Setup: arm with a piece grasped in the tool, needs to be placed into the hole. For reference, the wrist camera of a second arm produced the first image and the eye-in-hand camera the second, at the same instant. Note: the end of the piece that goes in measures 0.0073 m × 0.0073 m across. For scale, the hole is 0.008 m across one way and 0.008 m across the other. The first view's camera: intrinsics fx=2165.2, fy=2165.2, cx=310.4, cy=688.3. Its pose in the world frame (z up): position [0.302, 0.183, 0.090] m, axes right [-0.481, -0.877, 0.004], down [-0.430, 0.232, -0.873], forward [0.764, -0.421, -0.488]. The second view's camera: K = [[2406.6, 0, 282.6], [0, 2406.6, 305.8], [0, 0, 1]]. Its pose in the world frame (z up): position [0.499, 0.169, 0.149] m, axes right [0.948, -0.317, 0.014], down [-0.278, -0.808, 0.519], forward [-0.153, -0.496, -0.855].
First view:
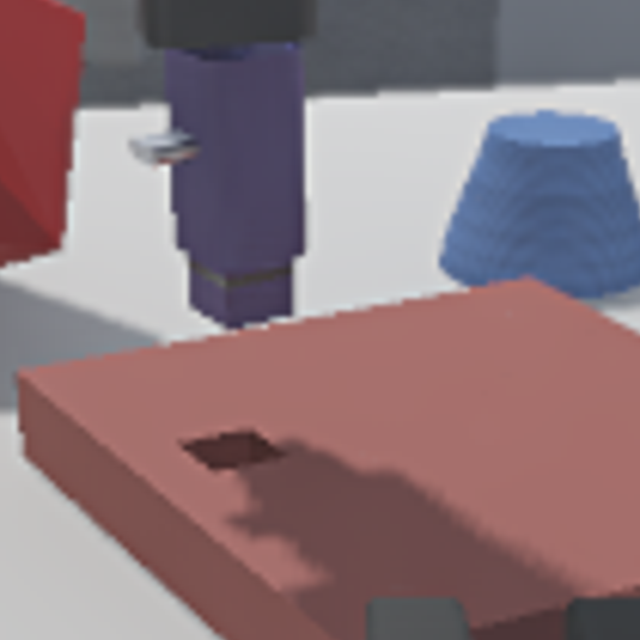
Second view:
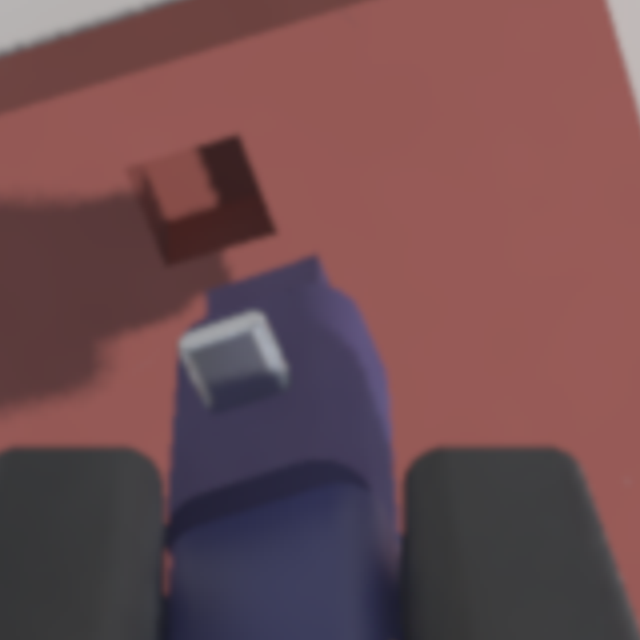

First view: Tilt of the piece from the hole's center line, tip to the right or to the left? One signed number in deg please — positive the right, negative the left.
1
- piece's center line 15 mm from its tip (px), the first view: (236, 155)
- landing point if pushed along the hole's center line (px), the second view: (280, 226)
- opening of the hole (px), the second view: (201, 201)
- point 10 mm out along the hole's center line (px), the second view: (199, 278)
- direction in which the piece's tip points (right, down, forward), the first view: [0.02, 0.86, 0.50]
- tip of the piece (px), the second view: (283, 317)

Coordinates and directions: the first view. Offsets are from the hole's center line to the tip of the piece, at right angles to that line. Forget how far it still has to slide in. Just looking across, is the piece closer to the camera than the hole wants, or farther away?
farther away

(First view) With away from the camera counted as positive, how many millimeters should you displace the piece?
-5 mm
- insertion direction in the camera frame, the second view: [-0.01, -0.52, 0.85]
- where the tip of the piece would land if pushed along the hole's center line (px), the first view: (244, 427)
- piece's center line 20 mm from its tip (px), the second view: (282, 498)
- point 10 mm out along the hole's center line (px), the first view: (231, 349)

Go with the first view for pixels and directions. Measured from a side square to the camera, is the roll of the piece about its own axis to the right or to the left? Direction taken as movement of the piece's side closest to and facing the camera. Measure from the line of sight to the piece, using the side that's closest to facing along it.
right

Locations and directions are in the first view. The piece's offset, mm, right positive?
1 mm

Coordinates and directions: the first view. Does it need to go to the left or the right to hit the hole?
left
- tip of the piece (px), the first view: (242, 312)
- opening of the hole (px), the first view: (232, 449)
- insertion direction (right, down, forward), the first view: [0.00, 0.87, 0.49]

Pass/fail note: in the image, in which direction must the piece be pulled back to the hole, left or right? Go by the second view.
Left

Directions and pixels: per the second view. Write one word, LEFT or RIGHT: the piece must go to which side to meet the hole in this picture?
LEFT

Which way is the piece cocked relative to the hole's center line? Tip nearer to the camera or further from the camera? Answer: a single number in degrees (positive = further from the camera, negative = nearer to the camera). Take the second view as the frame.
2

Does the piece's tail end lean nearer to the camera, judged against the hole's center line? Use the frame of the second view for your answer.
yes
